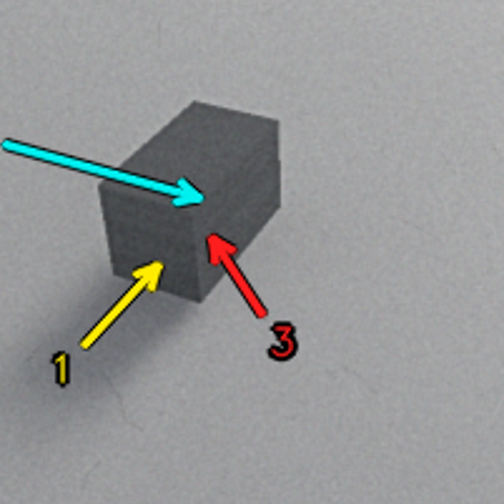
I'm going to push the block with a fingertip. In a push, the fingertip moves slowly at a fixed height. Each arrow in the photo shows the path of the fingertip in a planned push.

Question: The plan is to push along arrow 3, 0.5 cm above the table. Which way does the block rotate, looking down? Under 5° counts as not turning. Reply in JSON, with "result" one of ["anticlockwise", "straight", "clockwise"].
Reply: {"result": "clockwise"}
